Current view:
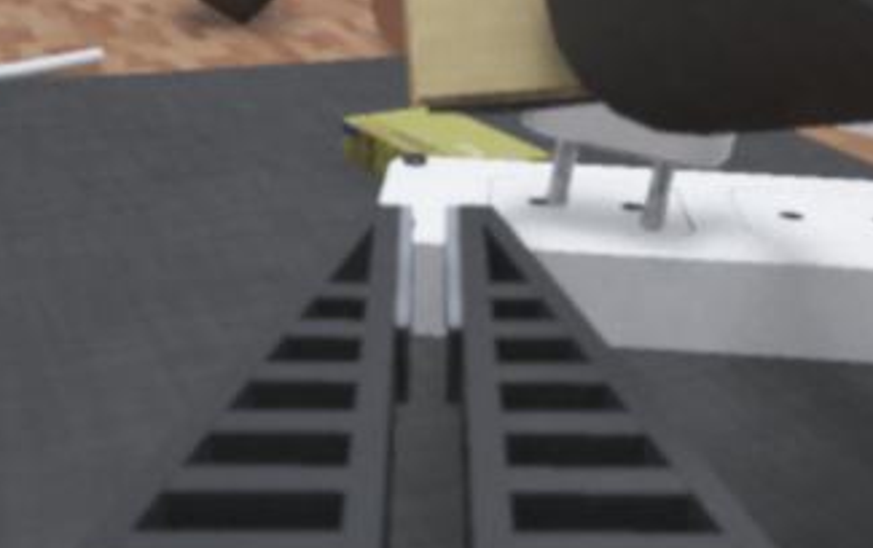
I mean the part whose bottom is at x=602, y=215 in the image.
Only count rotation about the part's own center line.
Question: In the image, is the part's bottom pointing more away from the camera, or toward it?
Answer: away

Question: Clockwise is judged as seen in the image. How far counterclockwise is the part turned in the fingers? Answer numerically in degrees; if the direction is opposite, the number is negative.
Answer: -26

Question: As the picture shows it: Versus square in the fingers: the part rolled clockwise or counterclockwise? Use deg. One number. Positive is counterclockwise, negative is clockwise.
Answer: -26
